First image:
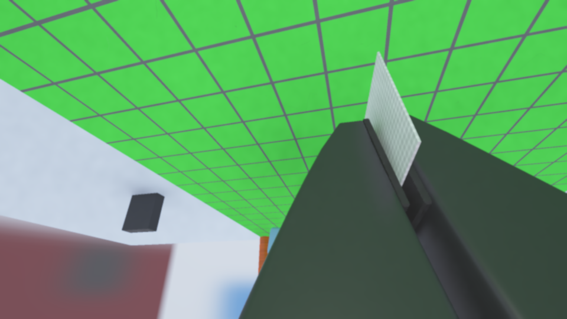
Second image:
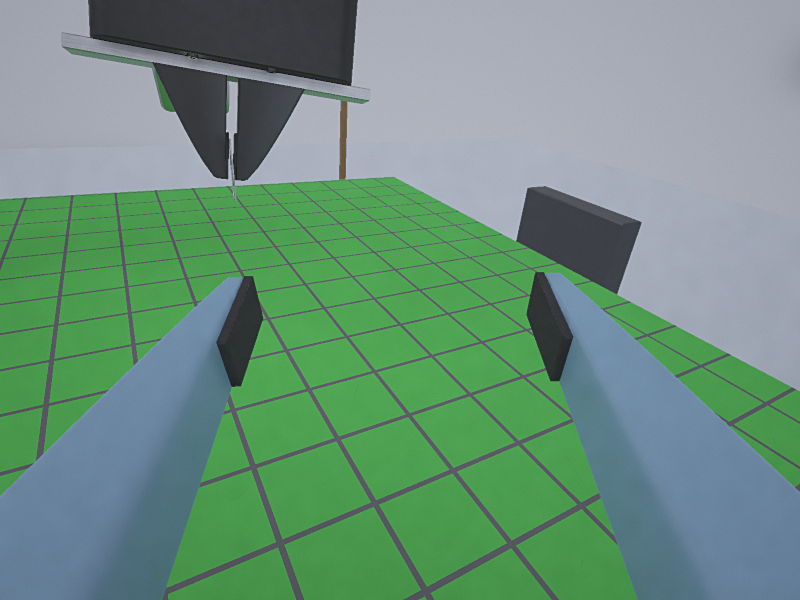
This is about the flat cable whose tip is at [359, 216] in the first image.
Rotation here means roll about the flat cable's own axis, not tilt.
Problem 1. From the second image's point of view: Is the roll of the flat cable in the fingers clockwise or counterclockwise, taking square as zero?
Counterclockwise
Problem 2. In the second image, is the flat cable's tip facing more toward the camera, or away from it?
Toward
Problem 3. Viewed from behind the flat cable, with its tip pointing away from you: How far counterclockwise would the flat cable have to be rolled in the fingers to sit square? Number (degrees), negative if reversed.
+6
